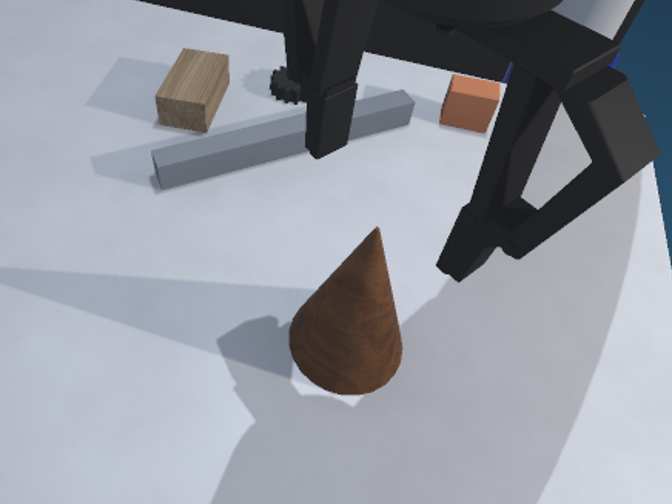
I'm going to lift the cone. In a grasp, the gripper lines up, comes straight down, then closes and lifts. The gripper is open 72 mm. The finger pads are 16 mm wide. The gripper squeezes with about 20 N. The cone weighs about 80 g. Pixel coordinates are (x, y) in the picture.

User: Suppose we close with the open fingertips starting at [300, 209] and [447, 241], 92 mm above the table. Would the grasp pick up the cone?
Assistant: No.
